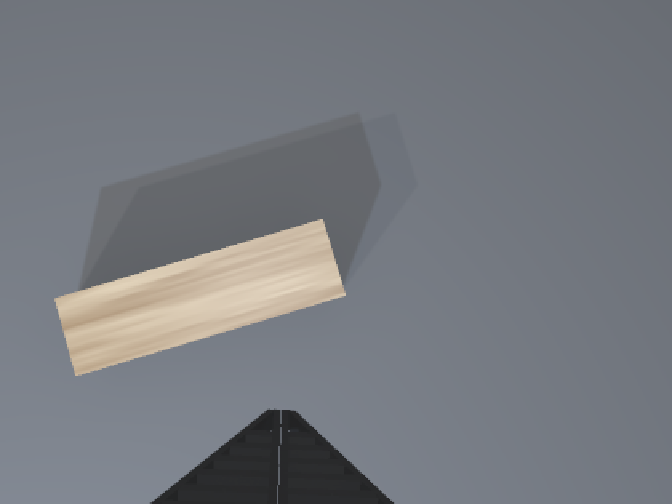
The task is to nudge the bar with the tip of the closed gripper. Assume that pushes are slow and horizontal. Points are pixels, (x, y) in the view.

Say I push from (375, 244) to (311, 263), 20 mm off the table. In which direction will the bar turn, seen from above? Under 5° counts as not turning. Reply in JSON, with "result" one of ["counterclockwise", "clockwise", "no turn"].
{"result": "no turn"}
